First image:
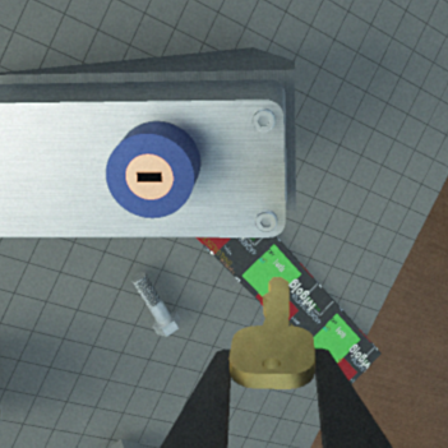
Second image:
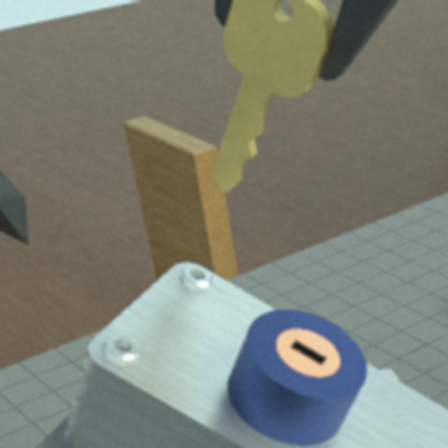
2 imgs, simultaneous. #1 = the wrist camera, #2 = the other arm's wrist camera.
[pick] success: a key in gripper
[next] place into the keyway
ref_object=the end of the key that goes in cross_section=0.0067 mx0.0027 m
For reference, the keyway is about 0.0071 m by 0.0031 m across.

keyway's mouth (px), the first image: (149, 177)
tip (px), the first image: (277, 281)
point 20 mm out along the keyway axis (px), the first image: (132, 204)
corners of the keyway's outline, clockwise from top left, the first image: (136, 171), (162, 171), (162, 182), (136, 182)
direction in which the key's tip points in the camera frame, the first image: [0.07, -0.29, 0.95]
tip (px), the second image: (226, 187)
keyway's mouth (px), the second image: (308, 352)
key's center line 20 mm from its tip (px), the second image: (254, 104)
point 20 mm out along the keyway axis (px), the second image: (345, 273)
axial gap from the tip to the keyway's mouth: 3.9 mm
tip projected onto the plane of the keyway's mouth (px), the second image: (220, 203)
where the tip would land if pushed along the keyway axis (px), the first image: (277, 274)
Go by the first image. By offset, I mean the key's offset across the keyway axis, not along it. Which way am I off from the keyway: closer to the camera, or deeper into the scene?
Deeper into the scene.
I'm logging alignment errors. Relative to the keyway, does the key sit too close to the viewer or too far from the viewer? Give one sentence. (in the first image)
It sits too far from the viewer.
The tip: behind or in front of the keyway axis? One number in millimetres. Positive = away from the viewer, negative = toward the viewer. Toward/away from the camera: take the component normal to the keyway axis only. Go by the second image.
35.6
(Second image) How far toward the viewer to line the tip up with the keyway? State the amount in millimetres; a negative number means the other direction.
35.6
